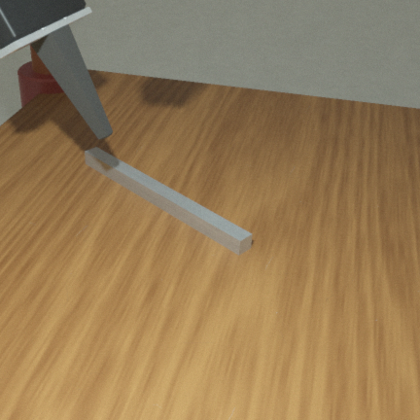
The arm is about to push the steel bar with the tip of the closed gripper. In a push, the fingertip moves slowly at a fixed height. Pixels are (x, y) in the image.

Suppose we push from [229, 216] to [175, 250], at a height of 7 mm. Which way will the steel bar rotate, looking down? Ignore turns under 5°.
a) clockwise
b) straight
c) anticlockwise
a
